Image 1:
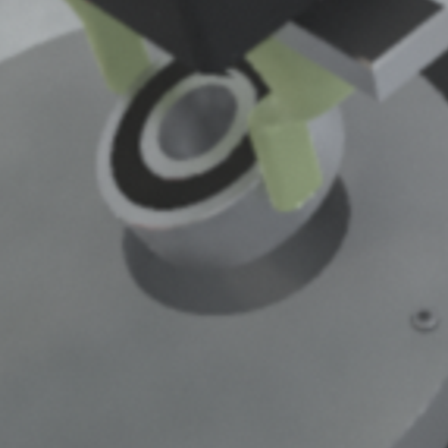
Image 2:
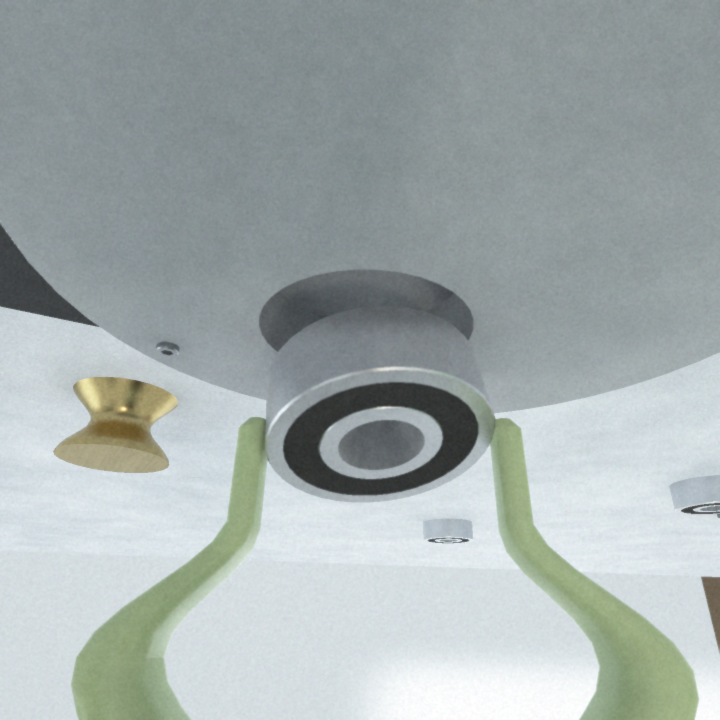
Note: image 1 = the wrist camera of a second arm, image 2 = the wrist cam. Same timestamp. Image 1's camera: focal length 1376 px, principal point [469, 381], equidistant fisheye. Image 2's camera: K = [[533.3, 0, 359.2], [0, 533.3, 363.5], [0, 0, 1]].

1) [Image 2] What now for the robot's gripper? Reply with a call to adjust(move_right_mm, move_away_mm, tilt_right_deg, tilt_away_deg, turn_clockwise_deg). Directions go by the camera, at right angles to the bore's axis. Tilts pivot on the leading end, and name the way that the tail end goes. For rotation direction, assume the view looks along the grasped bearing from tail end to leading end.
adjust(-1.4, -4.3, -7, 17, 0)
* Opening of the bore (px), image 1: [234, 222]
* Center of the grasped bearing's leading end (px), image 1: [238, 168]
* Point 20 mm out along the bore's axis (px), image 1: [210, 141]
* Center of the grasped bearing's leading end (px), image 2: [372, 385]
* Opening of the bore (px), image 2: [365, 332]
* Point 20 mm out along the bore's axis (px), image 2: [364, 431]
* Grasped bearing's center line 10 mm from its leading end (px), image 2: [378, 427]
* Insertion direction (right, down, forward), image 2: [0.02, -0.90, 0.43]
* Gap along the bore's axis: 9 mm
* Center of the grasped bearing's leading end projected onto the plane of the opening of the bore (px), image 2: [372, 342]
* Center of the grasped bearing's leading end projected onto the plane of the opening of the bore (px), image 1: [248, 204]
